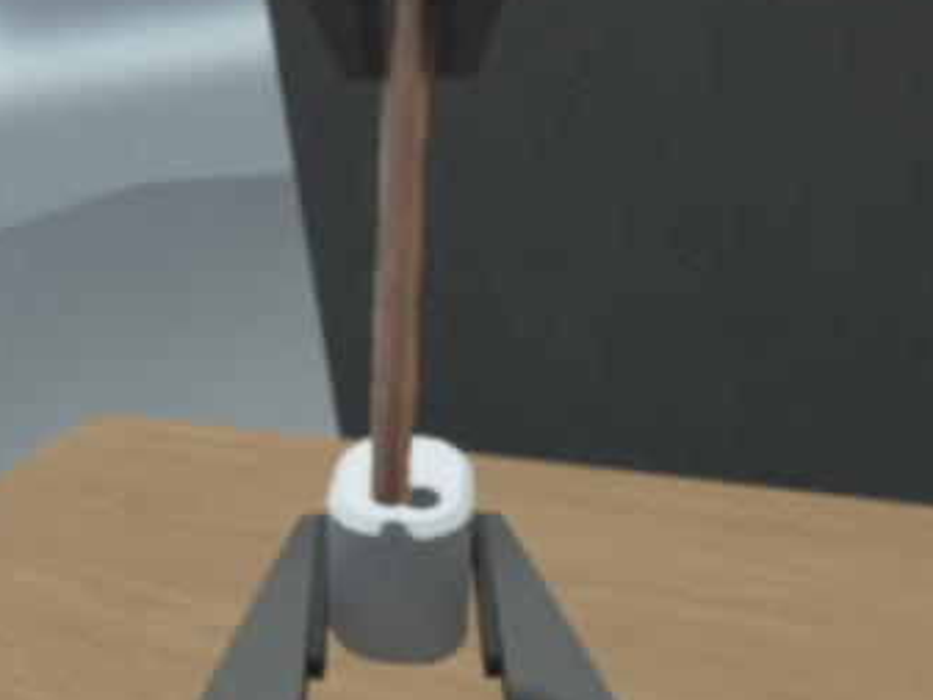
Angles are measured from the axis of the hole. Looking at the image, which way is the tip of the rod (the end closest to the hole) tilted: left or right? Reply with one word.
left
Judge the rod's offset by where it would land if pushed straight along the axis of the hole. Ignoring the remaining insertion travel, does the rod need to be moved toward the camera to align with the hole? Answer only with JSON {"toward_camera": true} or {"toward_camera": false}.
{"toward_camera": false}
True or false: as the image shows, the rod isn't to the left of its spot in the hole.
False
